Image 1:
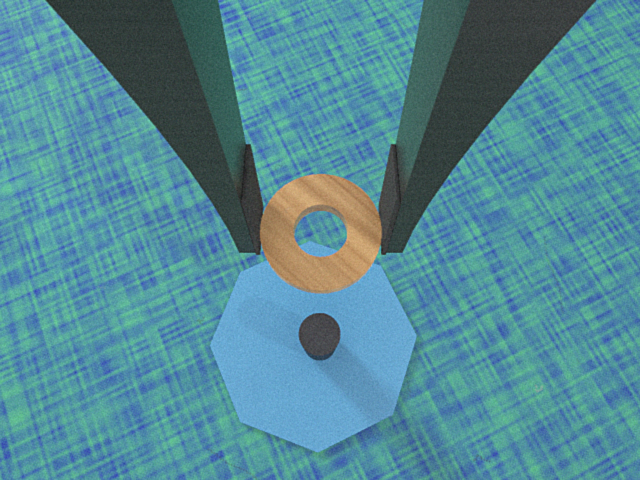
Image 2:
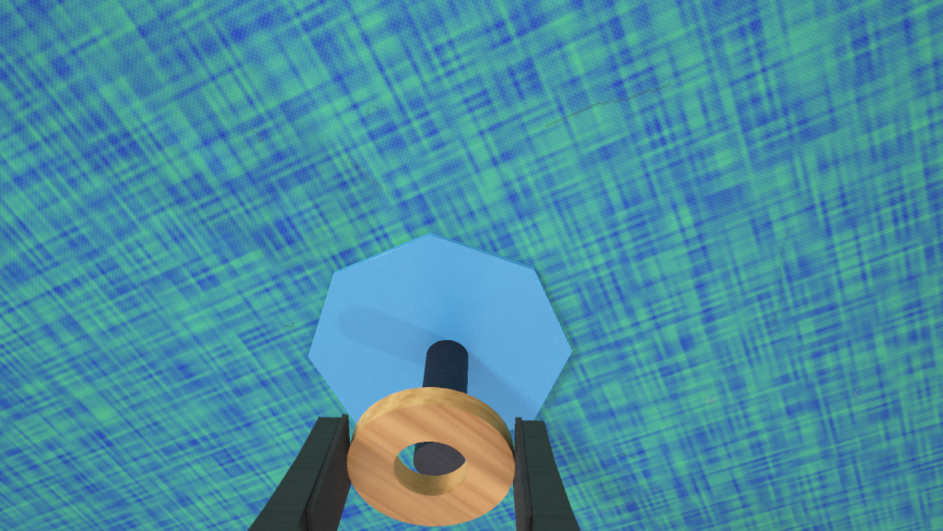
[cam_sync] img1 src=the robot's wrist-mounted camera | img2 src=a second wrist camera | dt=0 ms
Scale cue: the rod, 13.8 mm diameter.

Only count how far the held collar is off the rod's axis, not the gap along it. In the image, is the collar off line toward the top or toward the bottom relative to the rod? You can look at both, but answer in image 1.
Toward the top

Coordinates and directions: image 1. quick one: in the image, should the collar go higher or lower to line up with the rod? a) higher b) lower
b

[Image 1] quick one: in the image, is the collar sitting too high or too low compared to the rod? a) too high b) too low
a
